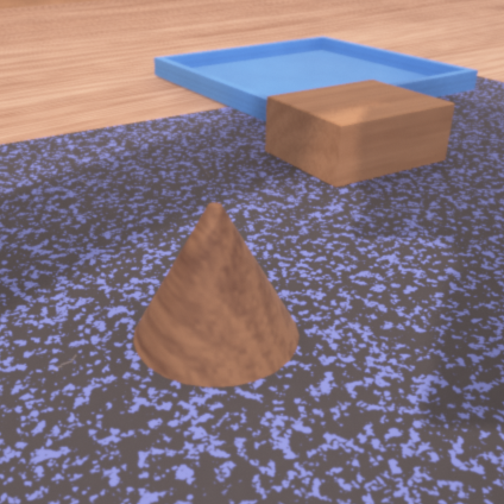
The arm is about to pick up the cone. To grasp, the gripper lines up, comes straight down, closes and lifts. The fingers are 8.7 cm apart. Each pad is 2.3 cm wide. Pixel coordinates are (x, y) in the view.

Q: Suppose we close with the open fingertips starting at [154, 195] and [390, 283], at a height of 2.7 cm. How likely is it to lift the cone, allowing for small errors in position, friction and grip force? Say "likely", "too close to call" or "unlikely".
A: unlikely
